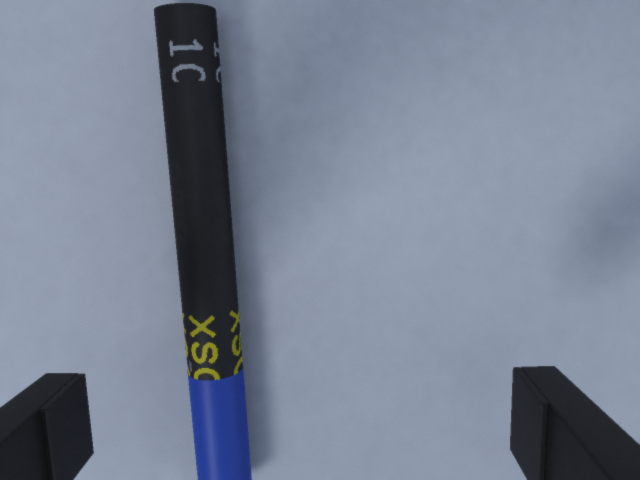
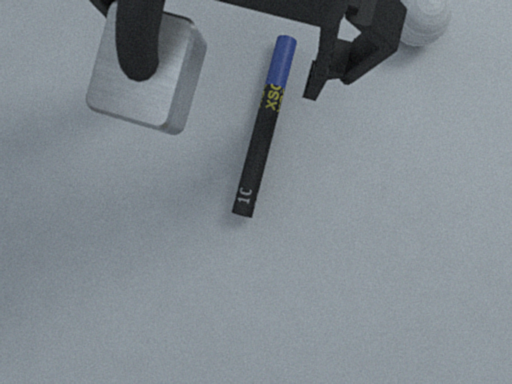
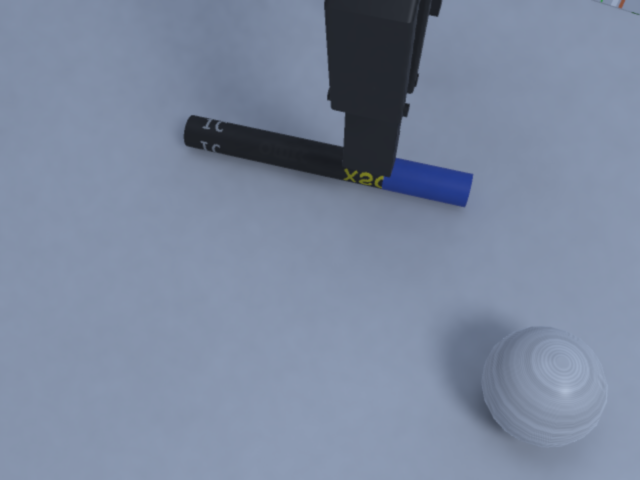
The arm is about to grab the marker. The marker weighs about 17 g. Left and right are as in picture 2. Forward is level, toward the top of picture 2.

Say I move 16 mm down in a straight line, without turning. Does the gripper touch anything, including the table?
No
